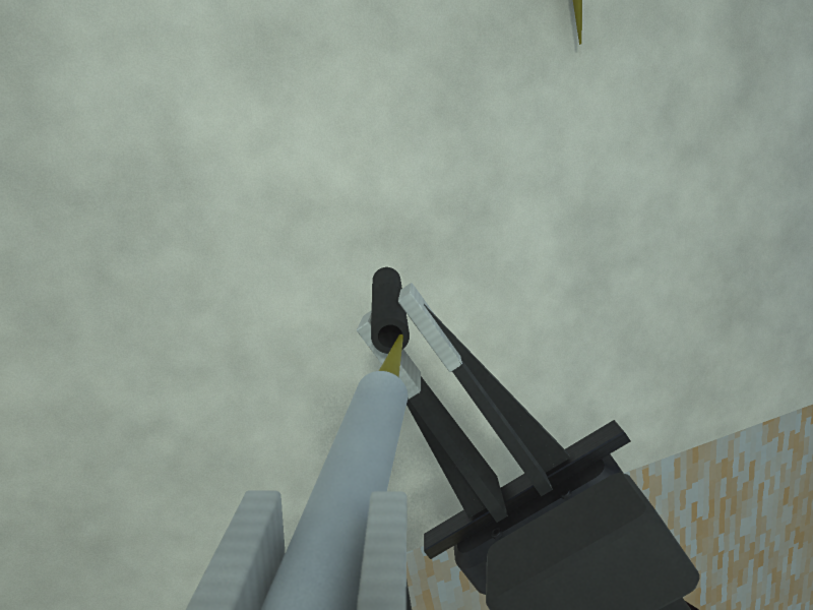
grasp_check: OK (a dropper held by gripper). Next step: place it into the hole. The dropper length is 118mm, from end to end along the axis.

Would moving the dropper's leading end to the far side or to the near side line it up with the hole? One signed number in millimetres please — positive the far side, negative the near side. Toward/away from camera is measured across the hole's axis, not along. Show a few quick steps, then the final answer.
Tip at (401, 336), hole at (390, 336)
Gap along the axis ≈ 0.2 mm
Pushed straight in, it lands at (400, 336)
Its miss has a component of 0.9 px to the far side
Scale that way ≈ 2.52 px/mm
Offset = 0.9 / 2.52 = 0.4 mm
Answer: -0.4
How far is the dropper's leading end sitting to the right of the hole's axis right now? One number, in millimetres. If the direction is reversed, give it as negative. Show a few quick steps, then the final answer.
Tip at (401, 336), hole at (390, 336)
Gap along the axis ≈ 0.2 mm
Pushed straight in, it lands at (400, 336)
Its miss has a component of 10.6 px right
Scale that way ≈ 2.74 px/mm
Offset = 10.6 / 2.74 = 3.9 mm
Answer: 3.9
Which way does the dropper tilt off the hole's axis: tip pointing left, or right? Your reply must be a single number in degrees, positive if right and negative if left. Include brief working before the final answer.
Tip at (401, 336)
50 mm back along its center line: (377, 408)
If it were straight, that would be at (409, 410)
The difference has a component of 32.0 px left
At about 3.72 px/mm, that's 32.0 / 3.72 = 8.6 mm
Its tail end leans asin(8.6 / 50) = 10° that way, so its tip points right
Answer: 10
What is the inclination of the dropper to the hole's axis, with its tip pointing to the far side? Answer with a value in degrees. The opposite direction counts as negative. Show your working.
If it were straight, the dropper would be seen about 24° from end-on
It's seen about 24° from end-on
Its tail end leans 24 - 24 = 0°
Answer: 0
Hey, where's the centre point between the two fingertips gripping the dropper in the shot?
(328, 544)
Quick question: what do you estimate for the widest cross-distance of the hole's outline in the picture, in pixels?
25
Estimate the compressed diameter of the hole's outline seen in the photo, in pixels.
23
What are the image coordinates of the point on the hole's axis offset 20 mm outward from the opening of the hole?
(391, 360)
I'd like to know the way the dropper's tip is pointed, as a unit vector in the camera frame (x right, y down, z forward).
[0.12, -0.33, 0.94]
